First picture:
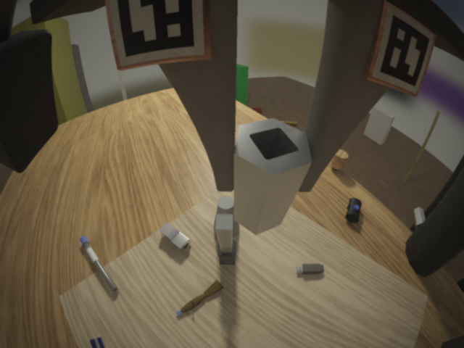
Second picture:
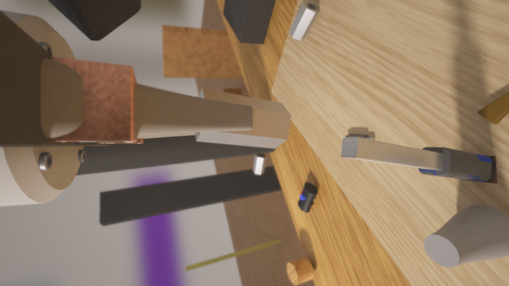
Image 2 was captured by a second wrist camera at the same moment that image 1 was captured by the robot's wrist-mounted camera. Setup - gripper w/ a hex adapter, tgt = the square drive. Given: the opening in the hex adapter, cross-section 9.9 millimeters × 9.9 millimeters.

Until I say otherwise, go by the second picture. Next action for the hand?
Tilt the hex adapter's tail end 2 deg up in the image, pivoting on its leading end. Roll it 22 deg clockwise, as seen from its tail end. Move the hex adapter 0.0044 m down in the image and 0.0160 m closer to the camera. Then guide it straight on.
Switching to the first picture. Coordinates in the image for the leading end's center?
[258, 210]
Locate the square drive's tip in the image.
[224, 221]
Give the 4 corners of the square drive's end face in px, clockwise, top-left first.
[216, 214], [232, 214], [232, 229], [215, 229]
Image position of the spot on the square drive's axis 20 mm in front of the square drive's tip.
[222, 206]
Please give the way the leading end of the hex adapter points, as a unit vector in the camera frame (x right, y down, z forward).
[0.01, 0.62, 0.79]
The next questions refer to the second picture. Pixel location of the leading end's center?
[279, 126]
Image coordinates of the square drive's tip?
[349, 147]
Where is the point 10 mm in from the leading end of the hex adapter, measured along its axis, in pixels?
[260, 123]
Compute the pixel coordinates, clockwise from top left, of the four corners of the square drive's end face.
[342, 137], [358, 137], [356, 158], [340, 157]
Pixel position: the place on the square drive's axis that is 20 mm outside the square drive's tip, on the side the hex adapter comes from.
[314, 141]
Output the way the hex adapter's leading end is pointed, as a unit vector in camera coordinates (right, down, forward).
[0.91, 0.09, 0.40]
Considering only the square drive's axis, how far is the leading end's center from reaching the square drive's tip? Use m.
0.0297 m
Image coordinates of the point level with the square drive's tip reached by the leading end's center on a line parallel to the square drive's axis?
[328, 134]
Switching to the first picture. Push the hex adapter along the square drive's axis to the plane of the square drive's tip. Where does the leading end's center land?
[251, 232]
